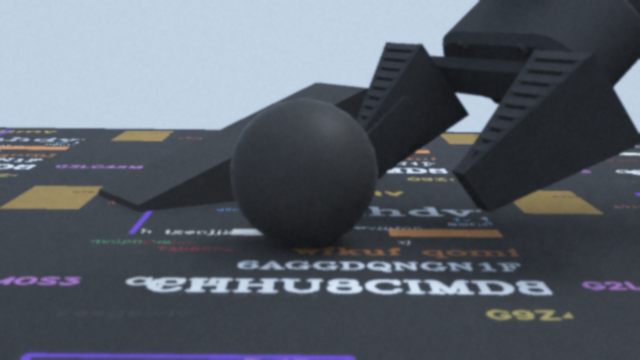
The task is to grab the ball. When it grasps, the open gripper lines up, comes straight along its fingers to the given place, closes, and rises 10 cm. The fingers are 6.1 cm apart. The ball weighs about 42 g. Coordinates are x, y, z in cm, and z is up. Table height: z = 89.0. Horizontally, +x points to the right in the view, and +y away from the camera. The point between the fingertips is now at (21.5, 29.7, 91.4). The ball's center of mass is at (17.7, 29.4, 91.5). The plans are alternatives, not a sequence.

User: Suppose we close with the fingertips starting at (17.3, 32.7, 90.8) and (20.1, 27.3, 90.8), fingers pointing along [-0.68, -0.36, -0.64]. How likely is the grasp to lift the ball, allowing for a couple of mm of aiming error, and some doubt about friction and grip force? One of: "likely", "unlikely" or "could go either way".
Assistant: likely

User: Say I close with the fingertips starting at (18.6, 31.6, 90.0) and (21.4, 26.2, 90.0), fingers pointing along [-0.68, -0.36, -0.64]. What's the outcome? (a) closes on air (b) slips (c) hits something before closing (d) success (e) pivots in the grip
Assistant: c

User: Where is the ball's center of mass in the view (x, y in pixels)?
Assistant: (303, 173)

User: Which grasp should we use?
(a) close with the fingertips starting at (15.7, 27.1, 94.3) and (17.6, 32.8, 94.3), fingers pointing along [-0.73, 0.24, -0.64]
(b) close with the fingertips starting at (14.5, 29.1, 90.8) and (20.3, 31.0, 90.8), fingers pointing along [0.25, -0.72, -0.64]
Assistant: (b)

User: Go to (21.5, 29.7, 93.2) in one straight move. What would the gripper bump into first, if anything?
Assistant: Nothing

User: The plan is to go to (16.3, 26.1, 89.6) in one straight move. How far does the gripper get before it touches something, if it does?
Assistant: About 1.0 cm
